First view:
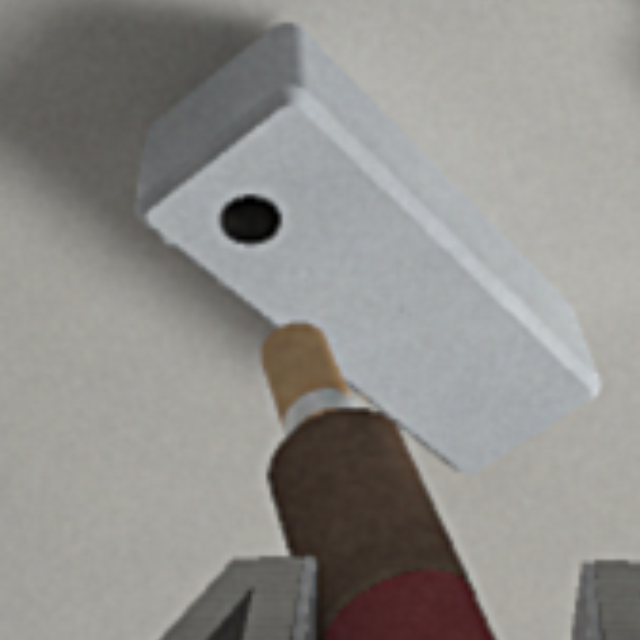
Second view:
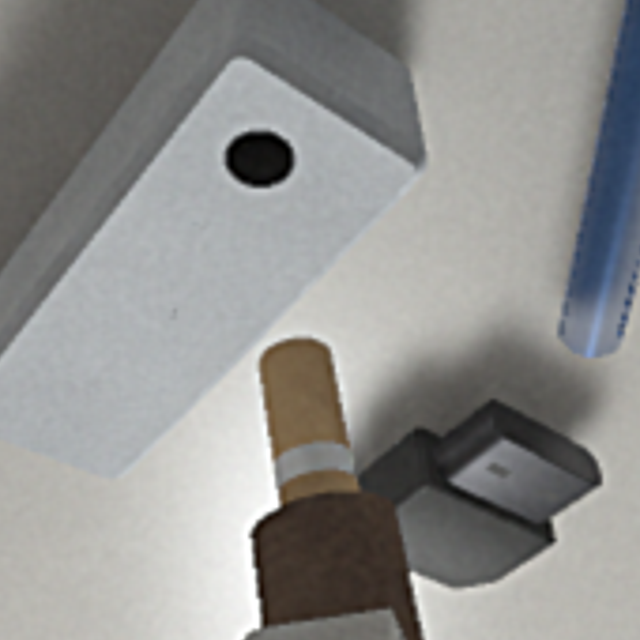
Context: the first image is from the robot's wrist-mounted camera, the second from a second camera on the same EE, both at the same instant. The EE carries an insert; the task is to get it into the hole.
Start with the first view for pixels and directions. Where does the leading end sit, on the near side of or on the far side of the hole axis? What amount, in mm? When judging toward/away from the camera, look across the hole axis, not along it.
1.9 mm to the near side
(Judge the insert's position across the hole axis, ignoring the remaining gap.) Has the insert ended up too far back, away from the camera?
No
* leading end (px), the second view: (294, 357)
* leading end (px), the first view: (293, 348)
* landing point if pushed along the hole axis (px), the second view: (289, 188)
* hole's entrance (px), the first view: (250, 220)
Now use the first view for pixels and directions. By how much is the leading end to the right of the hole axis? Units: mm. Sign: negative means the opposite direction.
+3.7
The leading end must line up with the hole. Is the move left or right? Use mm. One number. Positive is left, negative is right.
+3.7
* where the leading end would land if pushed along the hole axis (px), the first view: (287, 204)
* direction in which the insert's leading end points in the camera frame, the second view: [-0.19, -0.81, 0.56]
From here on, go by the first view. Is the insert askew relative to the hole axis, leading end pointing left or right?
left
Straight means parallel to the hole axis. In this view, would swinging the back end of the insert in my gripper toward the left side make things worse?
No
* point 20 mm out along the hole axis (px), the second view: (259, 313)
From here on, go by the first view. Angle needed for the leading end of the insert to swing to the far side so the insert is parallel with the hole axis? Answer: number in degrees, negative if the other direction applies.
-5
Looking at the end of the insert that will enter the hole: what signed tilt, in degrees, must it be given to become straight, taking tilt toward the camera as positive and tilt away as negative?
5°
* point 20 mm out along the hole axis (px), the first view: (249, 354)
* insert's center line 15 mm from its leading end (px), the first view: (339, 470)
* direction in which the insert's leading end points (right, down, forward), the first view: [-0.35, -0.46, 0.81]
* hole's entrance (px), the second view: (260, 159)
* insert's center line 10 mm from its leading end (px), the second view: (314, 472)
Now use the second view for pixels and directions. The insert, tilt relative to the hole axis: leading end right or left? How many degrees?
7° left
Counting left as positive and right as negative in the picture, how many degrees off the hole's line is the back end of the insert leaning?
-7°
